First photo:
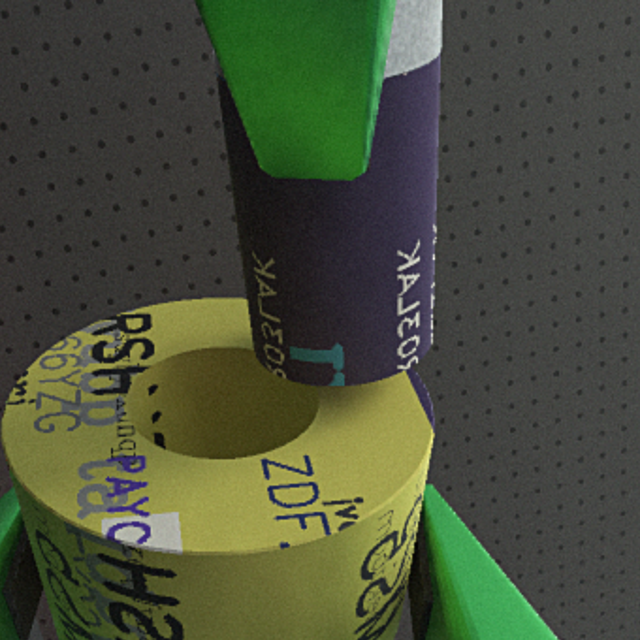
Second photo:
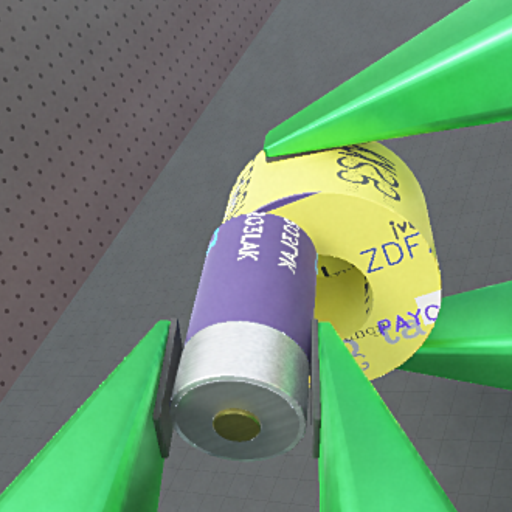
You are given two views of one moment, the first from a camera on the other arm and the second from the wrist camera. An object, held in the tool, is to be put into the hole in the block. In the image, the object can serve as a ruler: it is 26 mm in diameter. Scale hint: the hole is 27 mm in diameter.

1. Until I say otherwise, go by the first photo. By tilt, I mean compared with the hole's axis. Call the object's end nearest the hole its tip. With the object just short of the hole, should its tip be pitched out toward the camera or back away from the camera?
Back away from the camera
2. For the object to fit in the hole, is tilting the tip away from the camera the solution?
Yes
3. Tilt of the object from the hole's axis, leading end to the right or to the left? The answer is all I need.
Right
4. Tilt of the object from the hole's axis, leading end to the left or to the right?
Right
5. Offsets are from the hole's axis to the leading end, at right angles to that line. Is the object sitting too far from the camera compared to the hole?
Yes
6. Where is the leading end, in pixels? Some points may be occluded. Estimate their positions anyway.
[342, 340]
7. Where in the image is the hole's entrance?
[223, 398]
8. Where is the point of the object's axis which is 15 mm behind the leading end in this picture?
[337, 238]
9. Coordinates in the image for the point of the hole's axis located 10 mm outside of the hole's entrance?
[220, 334]
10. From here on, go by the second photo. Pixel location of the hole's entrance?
[320, 301]
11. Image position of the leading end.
[263, 258]
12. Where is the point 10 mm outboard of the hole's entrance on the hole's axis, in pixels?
[319, 324]
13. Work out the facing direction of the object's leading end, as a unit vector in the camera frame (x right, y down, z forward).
[0.05, -0.75, 0.67]
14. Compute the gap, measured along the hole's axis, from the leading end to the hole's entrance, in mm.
3.5
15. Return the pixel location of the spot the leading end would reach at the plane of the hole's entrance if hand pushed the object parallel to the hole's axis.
[264, 251]
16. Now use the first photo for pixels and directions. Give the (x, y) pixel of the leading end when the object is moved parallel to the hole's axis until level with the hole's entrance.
[341, 361]
